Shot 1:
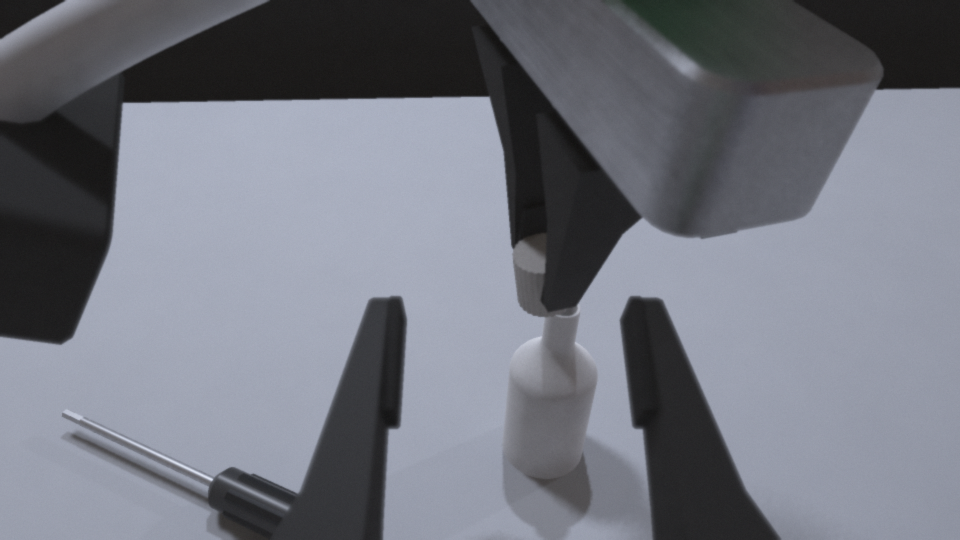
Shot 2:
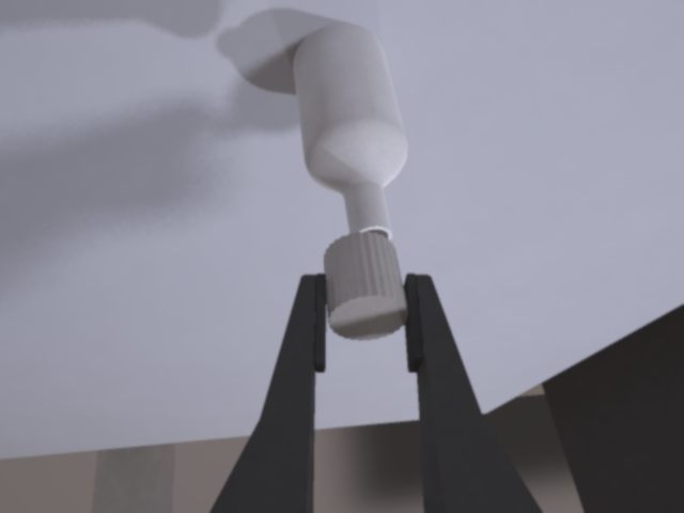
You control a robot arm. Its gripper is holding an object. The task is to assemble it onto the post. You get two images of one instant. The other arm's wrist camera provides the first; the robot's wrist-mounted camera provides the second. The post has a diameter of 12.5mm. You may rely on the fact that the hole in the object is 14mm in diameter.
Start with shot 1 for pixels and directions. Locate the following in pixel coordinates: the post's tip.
x=563, y=306

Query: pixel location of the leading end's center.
x=546, y=296

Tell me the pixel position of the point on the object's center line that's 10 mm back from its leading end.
x=544, y=274

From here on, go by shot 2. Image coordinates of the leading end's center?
x=359, y=256

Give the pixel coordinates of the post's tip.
x=371, y=238

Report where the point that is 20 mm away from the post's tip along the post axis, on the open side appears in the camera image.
x=382, y=300

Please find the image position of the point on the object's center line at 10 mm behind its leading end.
x=363, y=287

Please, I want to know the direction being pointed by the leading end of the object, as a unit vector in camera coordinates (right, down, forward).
[-0.08, -0.75, 0.66]

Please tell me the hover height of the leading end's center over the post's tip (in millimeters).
12

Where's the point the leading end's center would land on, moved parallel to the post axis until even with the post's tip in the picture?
x=353, y=220

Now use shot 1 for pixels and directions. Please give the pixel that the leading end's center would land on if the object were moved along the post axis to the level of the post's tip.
x=542, y=322

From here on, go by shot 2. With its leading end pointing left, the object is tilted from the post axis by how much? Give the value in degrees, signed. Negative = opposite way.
-1

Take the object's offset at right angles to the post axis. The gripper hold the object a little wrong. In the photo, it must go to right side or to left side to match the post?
Right side

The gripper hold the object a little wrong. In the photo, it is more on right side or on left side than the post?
Left side

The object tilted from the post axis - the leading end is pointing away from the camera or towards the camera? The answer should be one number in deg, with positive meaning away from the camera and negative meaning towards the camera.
11

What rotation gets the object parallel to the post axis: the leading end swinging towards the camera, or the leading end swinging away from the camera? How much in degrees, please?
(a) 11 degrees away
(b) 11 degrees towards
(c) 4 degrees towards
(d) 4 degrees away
b

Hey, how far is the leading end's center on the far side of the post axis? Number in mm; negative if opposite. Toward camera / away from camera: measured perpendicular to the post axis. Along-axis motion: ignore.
-11

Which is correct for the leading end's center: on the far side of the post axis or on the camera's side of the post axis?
Camera's side
